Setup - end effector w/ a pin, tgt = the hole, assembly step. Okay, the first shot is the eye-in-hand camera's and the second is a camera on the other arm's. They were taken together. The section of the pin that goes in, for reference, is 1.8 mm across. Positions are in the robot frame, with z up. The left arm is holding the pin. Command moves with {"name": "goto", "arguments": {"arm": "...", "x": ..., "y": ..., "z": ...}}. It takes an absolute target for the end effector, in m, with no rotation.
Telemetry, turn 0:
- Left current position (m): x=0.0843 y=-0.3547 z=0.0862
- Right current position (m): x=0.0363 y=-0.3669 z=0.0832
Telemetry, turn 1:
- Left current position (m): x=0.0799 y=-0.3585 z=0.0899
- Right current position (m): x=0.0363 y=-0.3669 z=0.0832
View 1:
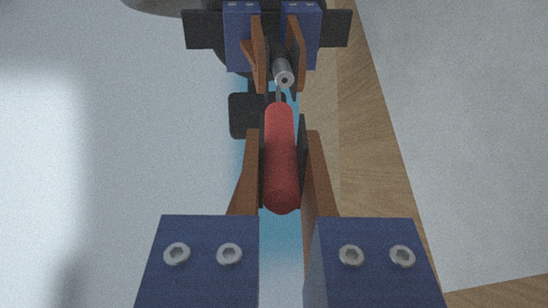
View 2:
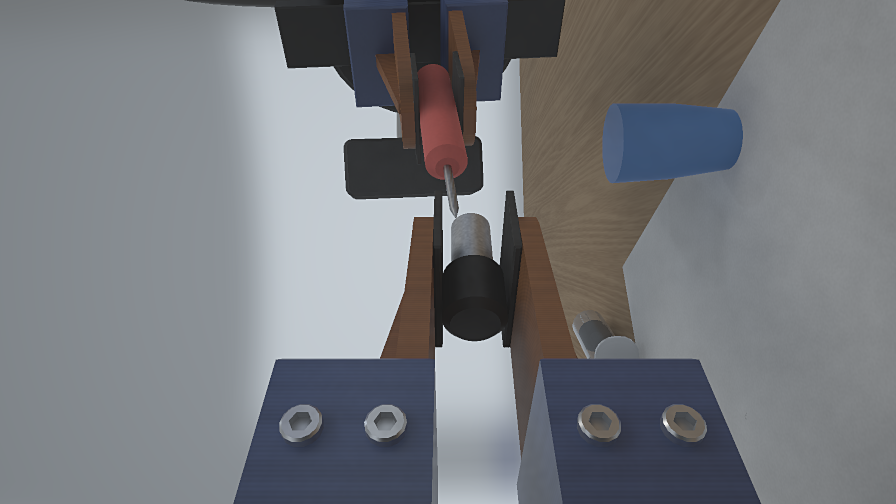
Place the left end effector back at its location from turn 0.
{"name": "goto", "arguments": {"arm": "left", "x": 0.0843, "y": -0.3547, "z": 0.0862}}
